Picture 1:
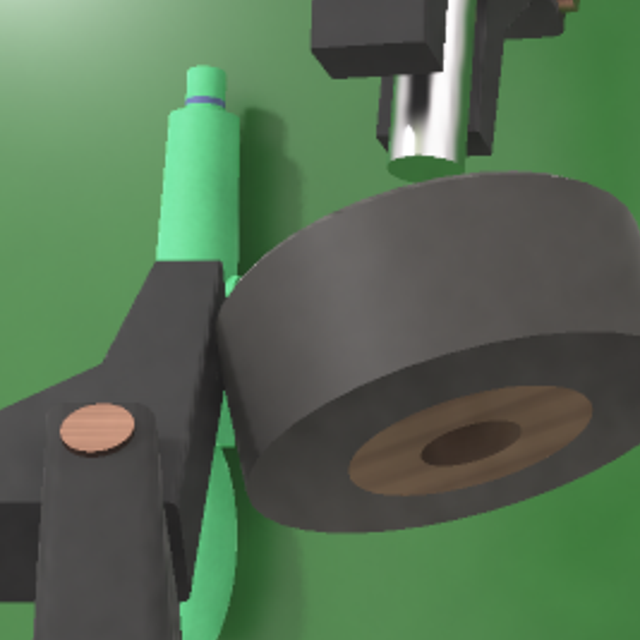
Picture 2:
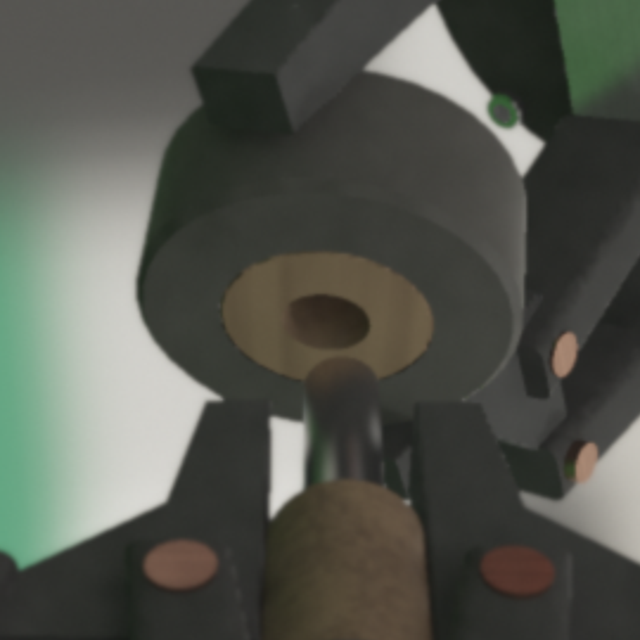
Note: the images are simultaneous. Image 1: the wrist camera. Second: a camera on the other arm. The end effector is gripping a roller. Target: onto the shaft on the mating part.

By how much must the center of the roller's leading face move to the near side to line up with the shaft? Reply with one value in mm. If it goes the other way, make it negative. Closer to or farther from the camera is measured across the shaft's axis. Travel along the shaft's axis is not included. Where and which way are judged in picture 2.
-0.5
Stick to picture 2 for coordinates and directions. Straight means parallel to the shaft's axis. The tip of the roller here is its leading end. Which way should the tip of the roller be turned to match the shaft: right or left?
Right
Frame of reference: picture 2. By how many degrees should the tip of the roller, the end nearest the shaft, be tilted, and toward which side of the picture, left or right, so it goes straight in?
5.9° to the right
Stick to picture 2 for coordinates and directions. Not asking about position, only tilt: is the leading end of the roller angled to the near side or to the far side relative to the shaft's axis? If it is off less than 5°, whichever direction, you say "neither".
Far side
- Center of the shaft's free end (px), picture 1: (425, 170)
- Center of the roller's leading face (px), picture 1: (426, 290)
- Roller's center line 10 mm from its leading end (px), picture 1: (460, 405)
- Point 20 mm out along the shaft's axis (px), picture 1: (406, 419)
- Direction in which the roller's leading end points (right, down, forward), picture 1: [-0.24, -0.87, 0.42]
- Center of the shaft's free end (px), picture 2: (341, 388)
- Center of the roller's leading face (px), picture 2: (325, 322)
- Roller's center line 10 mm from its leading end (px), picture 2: (336, 235)
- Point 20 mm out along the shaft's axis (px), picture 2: (339, 268)
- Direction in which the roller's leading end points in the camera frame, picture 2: [-0.12, 0.84, -0.53]
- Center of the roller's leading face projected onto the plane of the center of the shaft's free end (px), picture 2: (326, 383)
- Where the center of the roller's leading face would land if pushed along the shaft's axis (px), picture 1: (435, 175)
